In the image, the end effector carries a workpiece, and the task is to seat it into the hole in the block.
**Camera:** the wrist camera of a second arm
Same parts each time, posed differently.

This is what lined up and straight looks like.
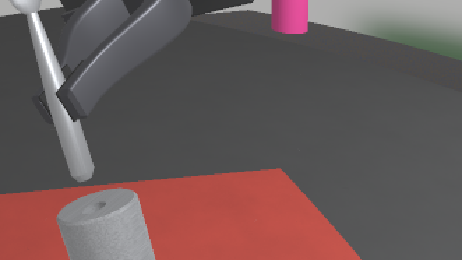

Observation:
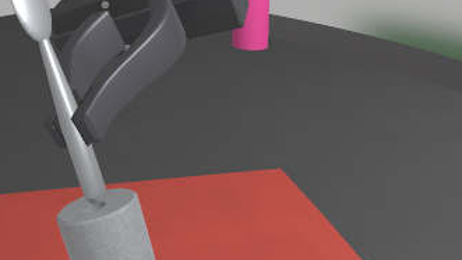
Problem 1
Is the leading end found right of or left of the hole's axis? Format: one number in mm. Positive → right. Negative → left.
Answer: 3

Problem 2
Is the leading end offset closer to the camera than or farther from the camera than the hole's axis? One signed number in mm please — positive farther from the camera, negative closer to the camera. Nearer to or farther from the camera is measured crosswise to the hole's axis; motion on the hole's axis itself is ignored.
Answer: 3
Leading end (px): (98, 201)
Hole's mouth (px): (94, 207)
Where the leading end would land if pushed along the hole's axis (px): (99, 204)

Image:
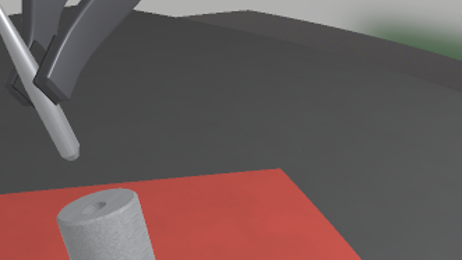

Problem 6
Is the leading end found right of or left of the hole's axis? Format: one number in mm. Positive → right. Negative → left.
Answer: -2

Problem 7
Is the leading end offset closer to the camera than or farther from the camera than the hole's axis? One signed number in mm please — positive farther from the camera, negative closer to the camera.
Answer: -2
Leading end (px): (73, 156)
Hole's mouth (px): (94, 207)
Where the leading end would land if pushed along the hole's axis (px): (90, 210)

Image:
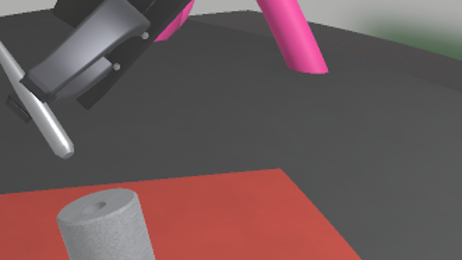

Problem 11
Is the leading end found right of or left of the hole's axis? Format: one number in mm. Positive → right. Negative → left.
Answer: -4

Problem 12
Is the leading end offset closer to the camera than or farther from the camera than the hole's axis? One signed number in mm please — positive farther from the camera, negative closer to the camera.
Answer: 10
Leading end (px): (68, 155)
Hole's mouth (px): (94, 207)
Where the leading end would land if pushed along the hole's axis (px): (84, 204)

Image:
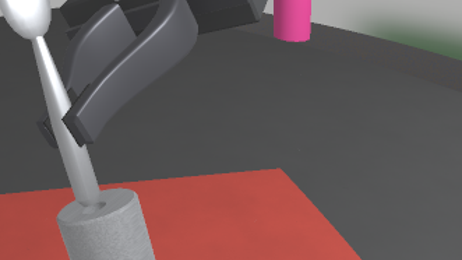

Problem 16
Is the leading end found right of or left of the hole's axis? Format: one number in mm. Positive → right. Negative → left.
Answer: -1

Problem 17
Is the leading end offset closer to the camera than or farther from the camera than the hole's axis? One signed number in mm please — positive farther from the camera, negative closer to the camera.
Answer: -4
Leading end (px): (90, 203)
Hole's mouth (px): (94, 207)
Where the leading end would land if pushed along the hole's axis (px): (92, 210)
